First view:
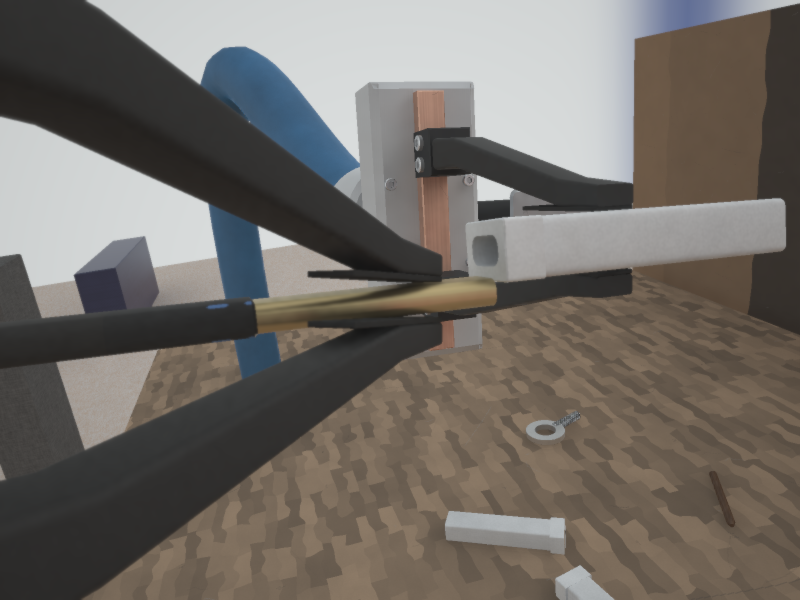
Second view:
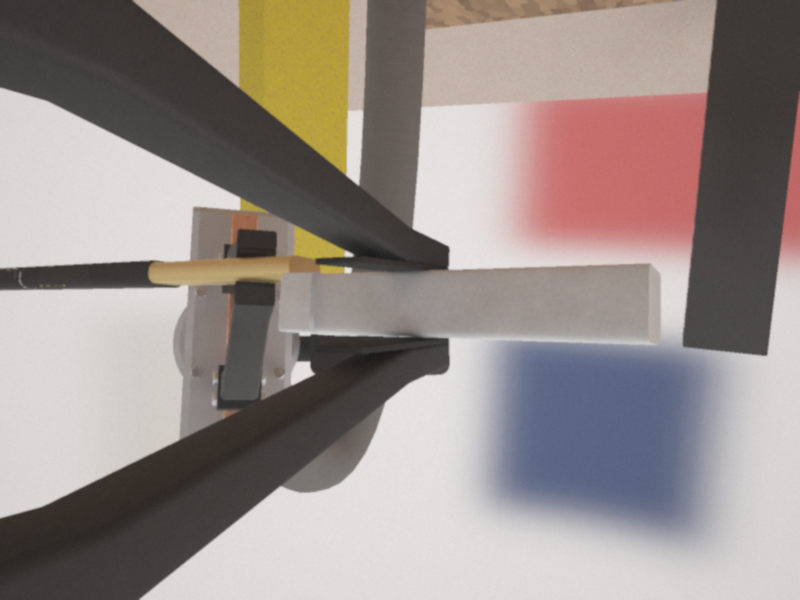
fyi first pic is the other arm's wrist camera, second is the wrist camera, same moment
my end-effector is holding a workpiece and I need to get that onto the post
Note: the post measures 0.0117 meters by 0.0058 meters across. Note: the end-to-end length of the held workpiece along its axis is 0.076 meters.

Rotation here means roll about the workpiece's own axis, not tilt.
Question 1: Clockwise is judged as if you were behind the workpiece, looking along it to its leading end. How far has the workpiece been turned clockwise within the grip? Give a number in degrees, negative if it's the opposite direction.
5
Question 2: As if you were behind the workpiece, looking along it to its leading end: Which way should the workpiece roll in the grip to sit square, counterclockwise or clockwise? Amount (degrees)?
counterclockwise, 5°
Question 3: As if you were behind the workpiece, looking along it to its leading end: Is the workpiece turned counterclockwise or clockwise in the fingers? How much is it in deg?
clockwise, 5°
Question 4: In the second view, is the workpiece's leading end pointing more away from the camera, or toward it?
away
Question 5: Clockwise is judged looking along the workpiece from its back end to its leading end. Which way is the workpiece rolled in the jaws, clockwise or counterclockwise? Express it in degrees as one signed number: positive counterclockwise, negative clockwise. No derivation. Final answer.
-5
